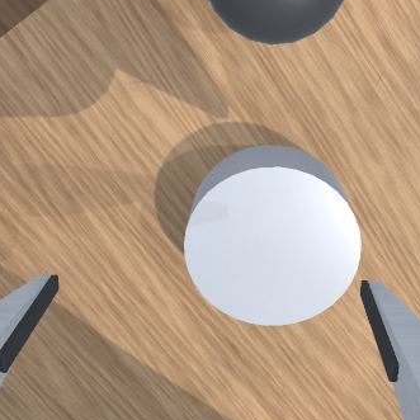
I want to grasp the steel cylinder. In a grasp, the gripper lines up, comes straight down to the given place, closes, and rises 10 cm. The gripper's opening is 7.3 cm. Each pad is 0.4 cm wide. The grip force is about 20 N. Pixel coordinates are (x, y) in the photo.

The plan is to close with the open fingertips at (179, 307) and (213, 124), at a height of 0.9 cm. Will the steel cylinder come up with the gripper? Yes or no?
No
